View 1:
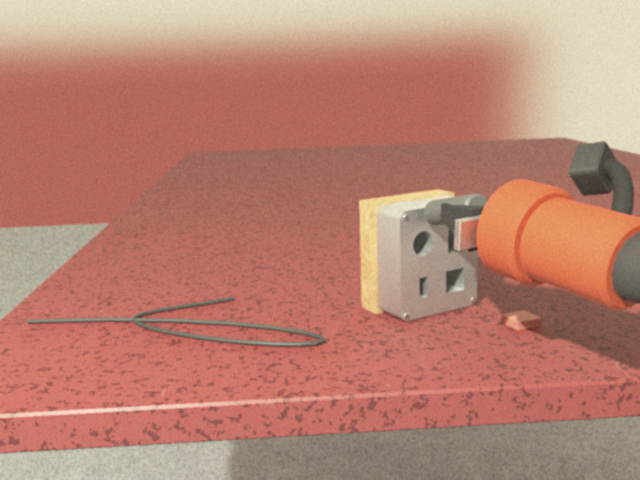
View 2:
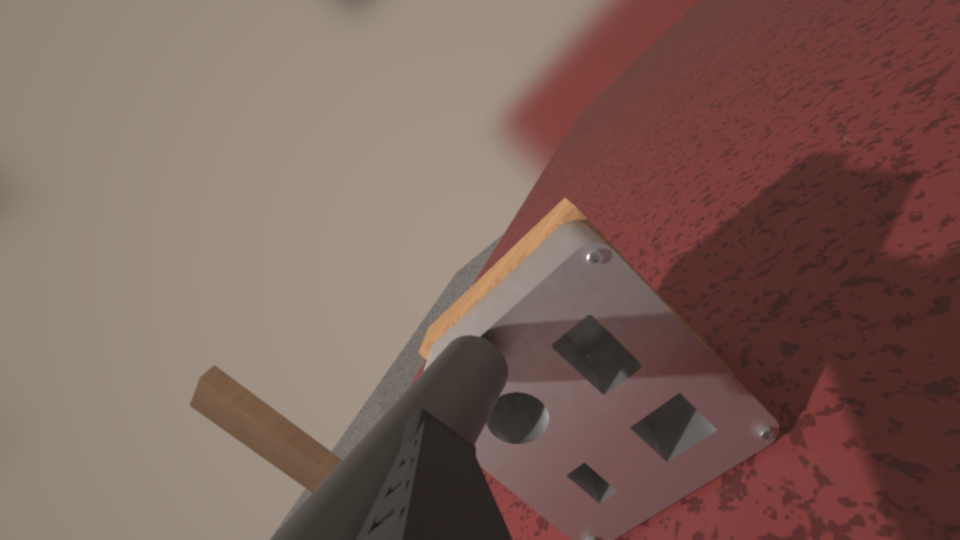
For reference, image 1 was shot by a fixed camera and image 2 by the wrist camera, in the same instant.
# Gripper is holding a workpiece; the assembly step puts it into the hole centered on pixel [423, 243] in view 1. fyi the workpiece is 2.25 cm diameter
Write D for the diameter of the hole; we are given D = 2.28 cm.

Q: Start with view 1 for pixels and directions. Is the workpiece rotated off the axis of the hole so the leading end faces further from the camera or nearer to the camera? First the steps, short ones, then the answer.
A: Leading end at x=434, y=212
10 mm back along its center line: x=439, y=212
If it were straight, that would be at x=441, y=214
The difference has a component of 2.2 px nearer to the camera
At about 0.88 px/mm, that's 2.2 / 0.88 = 2.5 mm
Its tail end leans asin(2.5 / 10) = 14° that way, so its leading end points further from the camera
Final answer: Further
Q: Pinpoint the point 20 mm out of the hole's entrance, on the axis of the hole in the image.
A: x=437, y=247
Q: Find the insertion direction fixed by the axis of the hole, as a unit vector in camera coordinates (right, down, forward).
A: [-0.50, -0.18, 0.84]
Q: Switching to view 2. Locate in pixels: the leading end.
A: x=477, y=363
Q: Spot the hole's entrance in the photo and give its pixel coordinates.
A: x=517, y=418
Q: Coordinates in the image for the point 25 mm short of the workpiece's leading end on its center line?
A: x=444, y=410
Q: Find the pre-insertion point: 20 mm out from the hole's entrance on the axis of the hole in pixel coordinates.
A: x=519, y=463
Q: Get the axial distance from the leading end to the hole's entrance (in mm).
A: 5.0 mm
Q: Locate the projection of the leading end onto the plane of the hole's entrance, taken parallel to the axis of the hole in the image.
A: x=477, y=355
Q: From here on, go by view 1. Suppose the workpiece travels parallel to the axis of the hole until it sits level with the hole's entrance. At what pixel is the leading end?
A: x=430, y=211
